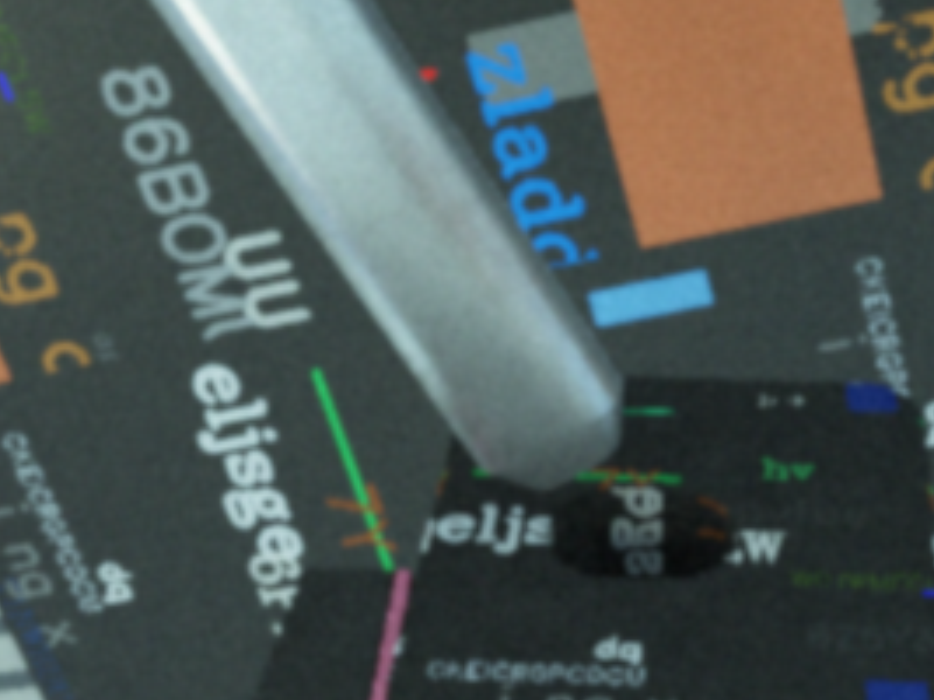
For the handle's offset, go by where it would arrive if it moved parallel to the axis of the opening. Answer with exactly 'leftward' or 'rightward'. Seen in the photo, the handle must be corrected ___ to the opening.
rightward
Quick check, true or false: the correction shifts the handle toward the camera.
False
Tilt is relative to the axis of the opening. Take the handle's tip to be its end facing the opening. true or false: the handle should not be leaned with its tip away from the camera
false
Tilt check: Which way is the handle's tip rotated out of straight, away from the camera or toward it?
The tip is rotated 12° toward the camera.
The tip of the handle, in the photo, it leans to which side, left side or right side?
right
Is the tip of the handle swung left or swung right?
It's swung right.
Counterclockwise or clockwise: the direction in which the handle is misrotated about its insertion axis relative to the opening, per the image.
counterclockwise
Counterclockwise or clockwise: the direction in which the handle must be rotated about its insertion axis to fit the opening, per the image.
clockwise
